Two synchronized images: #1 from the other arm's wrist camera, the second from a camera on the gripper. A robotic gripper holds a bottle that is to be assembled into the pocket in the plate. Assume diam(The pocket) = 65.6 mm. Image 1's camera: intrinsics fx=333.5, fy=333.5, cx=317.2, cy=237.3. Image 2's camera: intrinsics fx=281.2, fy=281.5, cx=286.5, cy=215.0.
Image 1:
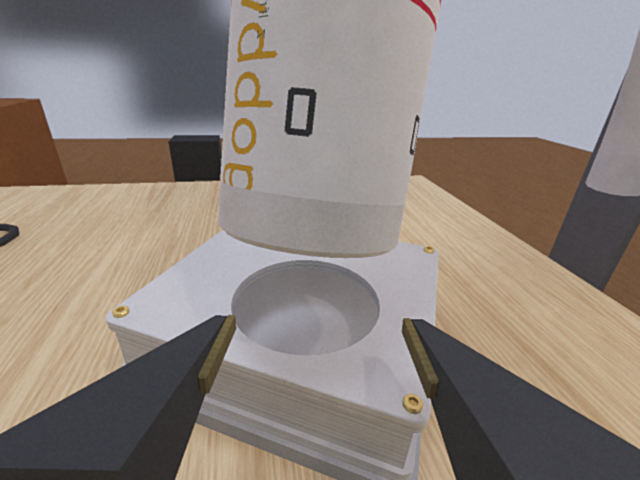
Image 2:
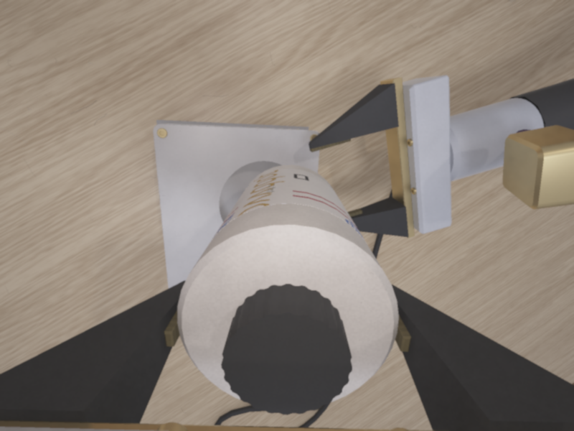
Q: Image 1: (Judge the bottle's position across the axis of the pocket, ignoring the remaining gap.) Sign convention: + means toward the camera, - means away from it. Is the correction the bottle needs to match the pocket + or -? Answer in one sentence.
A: The correction is -.
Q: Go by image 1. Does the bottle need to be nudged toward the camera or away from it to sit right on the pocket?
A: Away from it
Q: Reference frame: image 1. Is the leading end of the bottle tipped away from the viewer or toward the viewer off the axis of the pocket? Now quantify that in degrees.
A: 16 degrees toward
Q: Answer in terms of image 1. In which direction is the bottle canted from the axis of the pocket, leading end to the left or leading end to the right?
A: left
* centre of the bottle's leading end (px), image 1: [308, 234]
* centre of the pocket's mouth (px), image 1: [306, 298]
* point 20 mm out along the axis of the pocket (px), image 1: [307, 260]
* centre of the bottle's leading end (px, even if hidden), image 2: [289, 214]
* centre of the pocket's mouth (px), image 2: [263, 204]
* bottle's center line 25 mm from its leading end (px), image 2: [289, 228]
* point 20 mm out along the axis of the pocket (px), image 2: [268, 212]
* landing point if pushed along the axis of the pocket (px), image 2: [275, 199]
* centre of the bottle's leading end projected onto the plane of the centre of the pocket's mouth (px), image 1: [306, 313]
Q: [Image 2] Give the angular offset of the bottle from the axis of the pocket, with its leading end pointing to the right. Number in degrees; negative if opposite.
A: +17
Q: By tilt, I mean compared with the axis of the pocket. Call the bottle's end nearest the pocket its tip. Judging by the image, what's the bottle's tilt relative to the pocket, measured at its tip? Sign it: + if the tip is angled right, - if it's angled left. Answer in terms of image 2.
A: 17°
